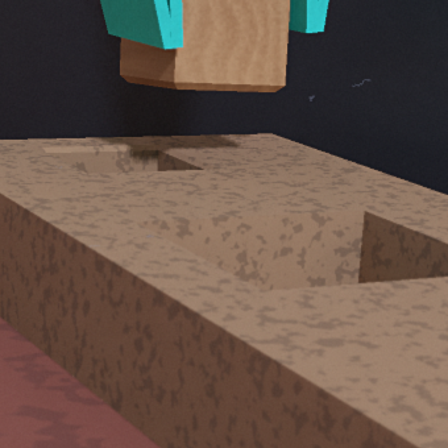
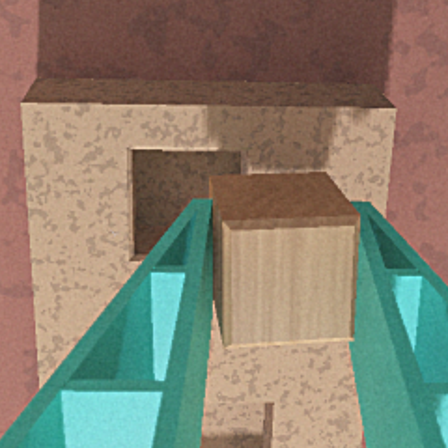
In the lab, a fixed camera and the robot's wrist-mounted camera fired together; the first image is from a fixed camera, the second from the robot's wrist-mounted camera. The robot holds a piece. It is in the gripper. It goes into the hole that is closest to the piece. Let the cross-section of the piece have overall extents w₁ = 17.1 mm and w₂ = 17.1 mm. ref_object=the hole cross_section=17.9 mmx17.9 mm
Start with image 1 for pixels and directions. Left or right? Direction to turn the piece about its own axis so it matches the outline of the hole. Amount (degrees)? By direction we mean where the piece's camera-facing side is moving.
2° left
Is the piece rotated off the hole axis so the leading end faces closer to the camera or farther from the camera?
closer
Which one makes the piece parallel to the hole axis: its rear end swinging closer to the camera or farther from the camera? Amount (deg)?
5° closer
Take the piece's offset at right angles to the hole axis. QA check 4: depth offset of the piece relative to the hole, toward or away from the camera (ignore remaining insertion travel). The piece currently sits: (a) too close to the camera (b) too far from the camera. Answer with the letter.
b
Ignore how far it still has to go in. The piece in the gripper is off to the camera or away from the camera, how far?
Away from the camera, 5.1 mm.
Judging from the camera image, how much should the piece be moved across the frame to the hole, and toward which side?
9.8 mm toward the left
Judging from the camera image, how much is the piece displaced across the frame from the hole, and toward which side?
9.8 mm toward the right
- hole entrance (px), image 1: [126, 158]
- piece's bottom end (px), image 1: [200, 87]
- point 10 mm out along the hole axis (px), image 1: [129, 85]
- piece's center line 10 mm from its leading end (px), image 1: [204, 14]
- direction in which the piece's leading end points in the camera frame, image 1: [-0.06, 0.98, 0.21]
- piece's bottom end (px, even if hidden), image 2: [266, 227]
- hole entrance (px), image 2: [189, 205]
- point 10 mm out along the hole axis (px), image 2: [191, 231]
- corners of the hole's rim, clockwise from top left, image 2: [131, 151], [248, 151], [244, 256], [133, 256]
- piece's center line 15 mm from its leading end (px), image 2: [283, 264]
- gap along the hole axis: 9.6 mm
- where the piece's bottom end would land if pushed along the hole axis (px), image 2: [259, 202]
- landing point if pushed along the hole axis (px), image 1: [197, 155]
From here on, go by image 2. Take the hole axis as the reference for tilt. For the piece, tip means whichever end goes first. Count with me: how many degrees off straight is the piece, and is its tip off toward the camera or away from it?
4 degrees, away from the camera.
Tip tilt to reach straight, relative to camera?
4° toward the camera.
